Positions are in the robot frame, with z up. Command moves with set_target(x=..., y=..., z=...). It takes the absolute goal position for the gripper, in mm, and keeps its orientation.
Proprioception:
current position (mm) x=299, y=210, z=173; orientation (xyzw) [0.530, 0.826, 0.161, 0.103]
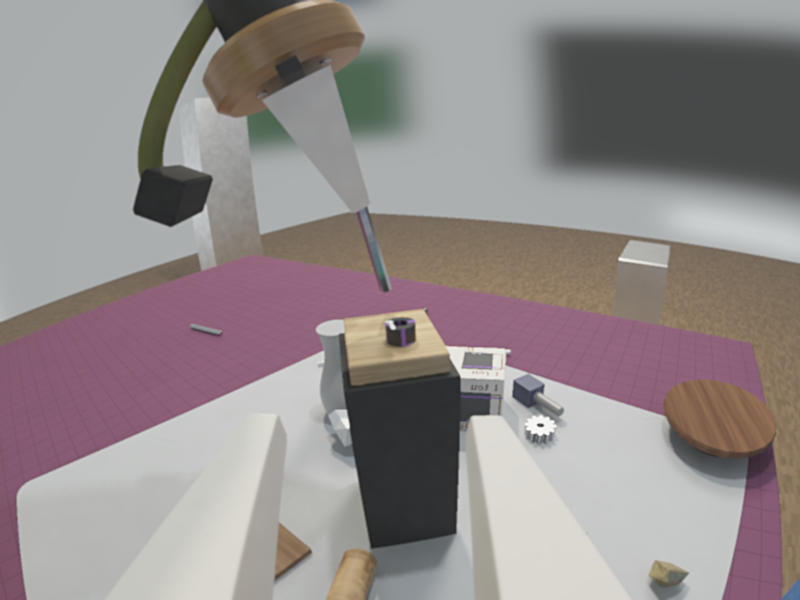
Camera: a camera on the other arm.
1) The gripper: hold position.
set_target(x=299, y=210, z=173)
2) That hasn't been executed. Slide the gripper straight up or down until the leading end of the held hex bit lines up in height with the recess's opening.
set_target(x=299, y=210, z=170)
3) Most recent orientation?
[0.530, 0.826, 0.161, 0.103]
